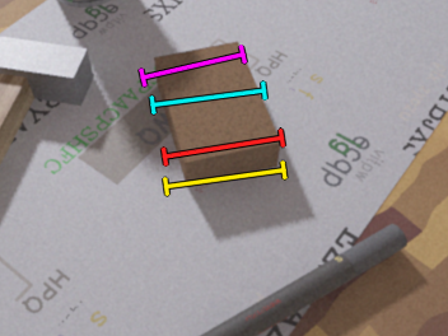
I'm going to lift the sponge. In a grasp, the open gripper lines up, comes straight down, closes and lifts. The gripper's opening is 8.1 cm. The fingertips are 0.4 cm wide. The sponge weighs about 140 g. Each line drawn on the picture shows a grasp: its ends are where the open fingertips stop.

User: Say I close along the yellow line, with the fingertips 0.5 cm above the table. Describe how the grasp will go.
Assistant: A finger catches its edge, and pushes it aside.
